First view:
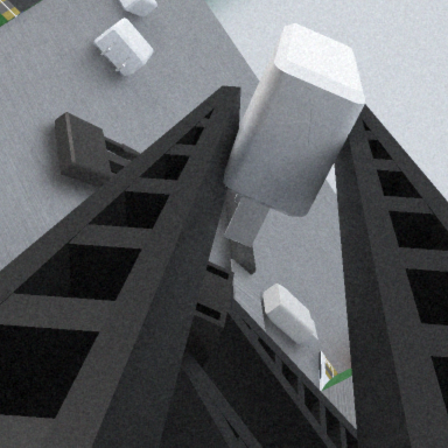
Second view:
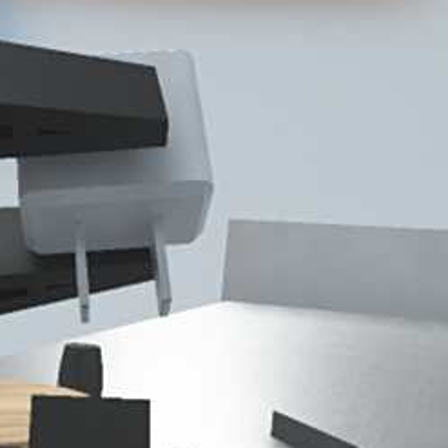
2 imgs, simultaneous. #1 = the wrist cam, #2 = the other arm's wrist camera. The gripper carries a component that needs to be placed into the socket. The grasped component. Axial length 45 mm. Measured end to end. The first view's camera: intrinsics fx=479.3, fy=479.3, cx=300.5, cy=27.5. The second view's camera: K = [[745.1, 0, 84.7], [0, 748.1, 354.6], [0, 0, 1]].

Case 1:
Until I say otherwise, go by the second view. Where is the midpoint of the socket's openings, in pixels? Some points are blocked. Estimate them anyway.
(91, 404)

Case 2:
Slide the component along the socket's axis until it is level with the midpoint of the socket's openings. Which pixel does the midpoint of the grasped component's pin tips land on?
(123, 406)

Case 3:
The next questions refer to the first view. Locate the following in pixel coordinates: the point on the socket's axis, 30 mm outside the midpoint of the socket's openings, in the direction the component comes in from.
(269, 176)

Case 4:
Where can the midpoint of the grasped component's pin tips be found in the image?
(241, 221)

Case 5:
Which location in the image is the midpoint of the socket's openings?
(210, 289)

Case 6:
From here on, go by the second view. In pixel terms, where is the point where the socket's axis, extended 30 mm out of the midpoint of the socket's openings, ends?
(98, 226)

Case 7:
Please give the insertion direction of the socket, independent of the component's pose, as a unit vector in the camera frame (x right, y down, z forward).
[-0.04, 0.95, -0.32]

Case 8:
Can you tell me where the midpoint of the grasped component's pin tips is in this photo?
(125, 313)

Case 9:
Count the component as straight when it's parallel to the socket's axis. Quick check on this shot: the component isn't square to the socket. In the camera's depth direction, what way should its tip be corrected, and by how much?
Away from the camera, 3°

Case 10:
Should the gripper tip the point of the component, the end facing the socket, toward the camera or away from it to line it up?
Away from it

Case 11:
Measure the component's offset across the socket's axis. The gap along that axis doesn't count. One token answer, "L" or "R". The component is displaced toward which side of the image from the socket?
R

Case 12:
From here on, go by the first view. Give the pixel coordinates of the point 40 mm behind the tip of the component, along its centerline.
(313, 73)

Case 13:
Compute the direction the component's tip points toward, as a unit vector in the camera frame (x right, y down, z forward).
[-0.41, 0.88, 0.24]

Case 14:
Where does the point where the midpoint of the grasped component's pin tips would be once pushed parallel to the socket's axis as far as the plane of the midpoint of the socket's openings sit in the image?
(214, 275)

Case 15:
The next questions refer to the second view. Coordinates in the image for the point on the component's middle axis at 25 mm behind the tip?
(111, 178)

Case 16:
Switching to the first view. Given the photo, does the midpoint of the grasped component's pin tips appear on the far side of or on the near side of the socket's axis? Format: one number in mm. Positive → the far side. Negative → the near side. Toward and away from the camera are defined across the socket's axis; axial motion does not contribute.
+4.7
